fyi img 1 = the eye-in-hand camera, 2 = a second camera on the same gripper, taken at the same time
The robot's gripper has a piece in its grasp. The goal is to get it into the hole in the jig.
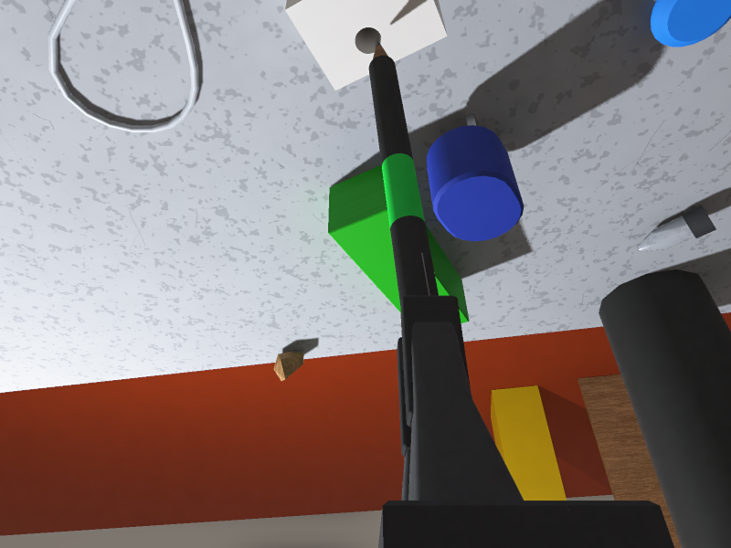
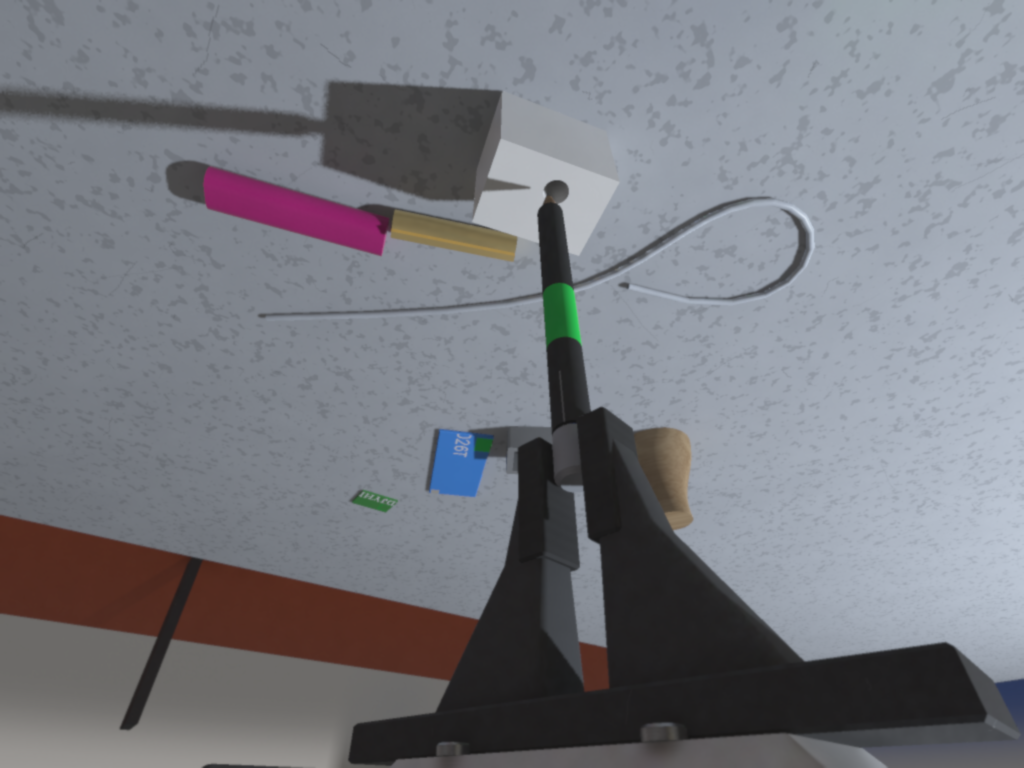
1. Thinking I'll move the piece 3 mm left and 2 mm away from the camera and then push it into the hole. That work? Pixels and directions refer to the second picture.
No. That move goes the wrong way. Swing the piece's back end 4° away from the camera, pivoting on its leading end. Shift the piece 3 mm right and 2 mm away from the camera. Then guide it straight in.
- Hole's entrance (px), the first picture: (368, 40)
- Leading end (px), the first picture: (378, 42)
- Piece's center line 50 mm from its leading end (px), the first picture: (393, 140)
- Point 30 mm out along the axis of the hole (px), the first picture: (370, 89)
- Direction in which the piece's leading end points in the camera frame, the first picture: [-0.07, -0.82, 0.57]
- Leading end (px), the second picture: (548, 194)
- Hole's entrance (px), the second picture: (556, 192)
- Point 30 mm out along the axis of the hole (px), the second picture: (561, 240)
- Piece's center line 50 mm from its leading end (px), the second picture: (556, 274)
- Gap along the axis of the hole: 4 mm
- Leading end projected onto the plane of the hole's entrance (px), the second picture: (547, 188)
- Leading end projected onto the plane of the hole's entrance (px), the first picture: (377, 36)
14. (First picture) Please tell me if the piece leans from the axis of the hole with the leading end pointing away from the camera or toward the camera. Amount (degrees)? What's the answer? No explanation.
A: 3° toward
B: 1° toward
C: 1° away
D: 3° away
A
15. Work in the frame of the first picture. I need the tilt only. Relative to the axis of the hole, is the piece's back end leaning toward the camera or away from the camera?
Away
